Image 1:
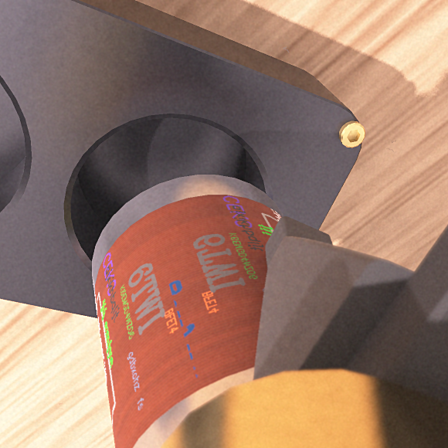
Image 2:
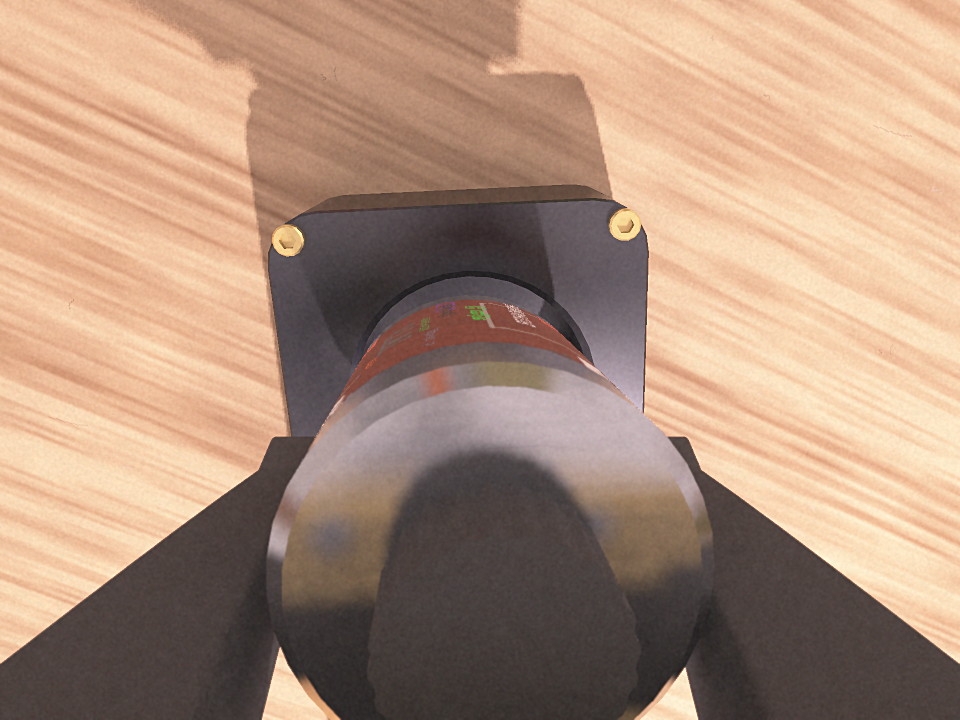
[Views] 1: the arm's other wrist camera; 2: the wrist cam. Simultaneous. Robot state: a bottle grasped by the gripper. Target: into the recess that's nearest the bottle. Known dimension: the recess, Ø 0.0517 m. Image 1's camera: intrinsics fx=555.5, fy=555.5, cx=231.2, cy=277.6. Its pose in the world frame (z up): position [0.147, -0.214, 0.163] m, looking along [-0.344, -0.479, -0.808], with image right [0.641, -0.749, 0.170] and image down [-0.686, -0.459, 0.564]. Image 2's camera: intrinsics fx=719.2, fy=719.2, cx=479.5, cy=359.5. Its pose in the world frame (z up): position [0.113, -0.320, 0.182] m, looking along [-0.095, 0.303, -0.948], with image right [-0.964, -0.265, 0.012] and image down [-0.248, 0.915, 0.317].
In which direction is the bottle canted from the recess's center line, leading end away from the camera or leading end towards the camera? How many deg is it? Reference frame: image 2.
away, 8 degrees

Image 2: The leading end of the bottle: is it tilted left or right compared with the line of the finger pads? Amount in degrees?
left, 3 degrees

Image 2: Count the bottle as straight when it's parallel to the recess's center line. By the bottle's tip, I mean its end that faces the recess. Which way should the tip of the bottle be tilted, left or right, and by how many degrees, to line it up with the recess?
Right, 2 degrees

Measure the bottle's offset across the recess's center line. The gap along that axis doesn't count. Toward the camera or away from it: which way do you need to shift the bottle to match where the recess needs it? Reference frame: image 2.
Away

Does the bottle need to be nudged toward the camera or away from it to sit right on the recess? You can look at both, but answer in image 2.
Away from it
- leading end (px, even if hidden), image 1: (192, 258)
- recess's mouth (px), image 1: (172, 216)
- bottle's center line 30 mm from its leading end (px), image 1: (226, 350)
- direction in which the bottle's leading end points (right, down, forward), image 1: [-0.27, -0.62, 0.73]
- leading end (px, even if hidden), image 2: (470, 414)
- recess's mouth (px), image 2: (473, 392)
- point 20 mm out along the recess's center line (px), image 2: (473, 429)
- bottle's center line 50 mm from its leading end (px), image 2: (484, 518)
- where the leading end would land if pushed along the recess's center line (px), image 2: (470, 378)
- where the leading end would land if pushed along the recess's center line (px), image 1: (184, 218)
